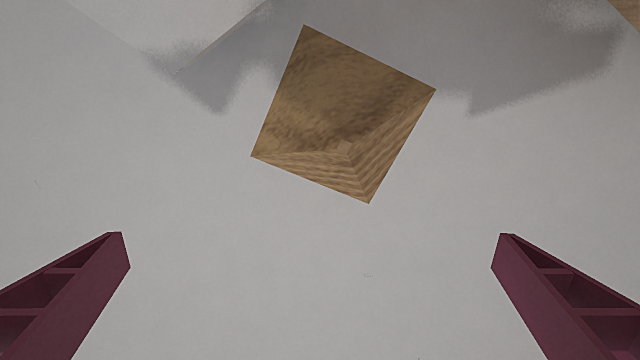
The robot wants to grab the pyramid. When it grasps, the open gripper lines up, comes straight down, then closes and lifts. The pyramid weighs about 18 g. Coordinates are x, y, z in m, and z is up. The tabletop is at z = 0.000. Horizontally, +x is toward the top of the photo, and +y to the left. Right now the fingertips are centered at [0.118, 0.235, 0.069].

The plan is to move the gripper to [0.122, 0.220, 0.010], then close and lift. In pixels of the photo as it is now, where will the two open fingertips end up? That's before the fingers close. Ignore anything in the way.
[231, 150] and [469, 152]

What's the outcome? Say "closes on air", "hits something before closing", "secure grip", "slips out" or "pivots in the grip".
slips out

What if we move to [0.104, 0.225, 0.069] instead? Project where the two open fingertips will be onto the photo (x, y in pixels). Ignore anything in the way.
[176, 291] and [521, 292]

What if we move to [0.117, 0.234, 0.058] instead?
[151, 228] and [482, 229]
